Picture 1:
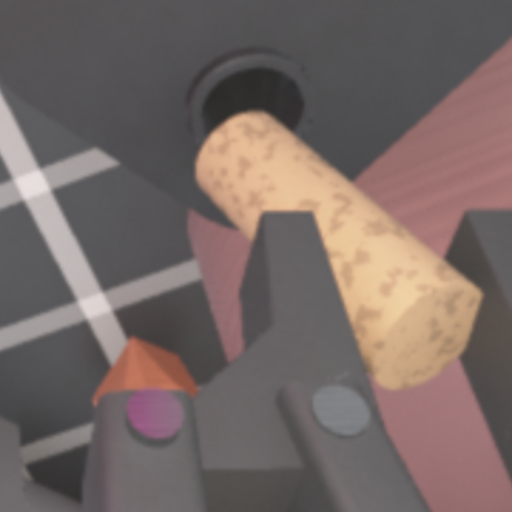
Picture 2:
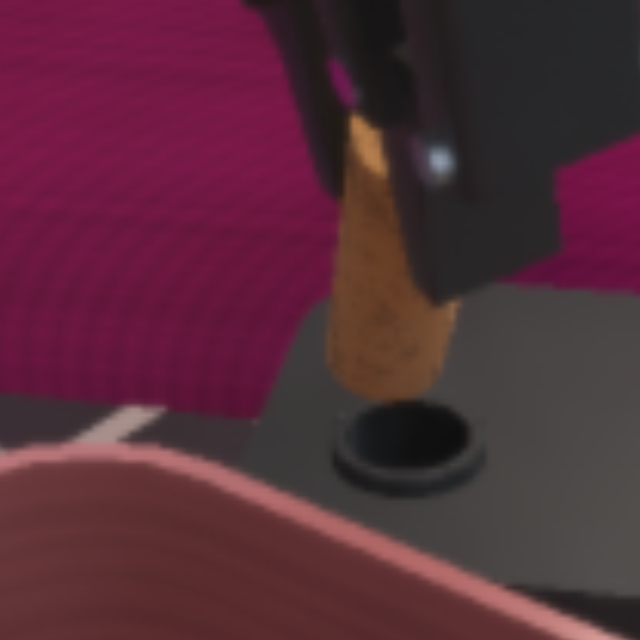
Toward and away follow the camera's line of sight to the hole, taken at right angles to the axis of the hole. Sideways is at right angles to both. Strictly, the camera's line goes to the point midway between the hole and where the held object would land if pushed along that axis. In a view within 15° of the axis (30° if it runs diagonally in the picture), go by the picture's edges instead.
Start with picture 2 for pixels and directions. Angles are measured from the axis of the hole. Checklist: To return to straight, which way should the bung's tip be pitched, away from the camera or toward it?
The tip should be pitched 19.9° toward the camera.
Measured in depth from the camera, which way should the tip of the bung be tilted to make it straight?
Toward the camera
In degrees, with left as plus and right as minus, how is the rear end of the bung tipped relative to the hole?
-7.5°
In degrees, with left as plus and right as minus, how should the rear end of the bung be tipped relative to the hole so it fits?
+7.5°
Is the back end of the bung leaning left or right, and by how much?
Right, 7.5°
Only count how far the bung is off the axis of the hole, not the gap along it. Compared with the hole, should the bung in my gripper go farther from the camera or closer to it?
It should go closer to the camera.
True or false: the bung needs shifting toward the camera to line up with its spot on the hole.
True
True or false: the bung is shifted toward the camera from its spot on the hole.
False
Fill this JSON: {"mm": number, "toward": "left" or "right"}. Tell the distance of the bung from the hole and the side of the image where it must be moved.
{"mm": 2, "toward": "right"}
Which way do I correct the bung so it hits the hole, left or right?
right
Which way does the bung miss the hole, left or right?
left
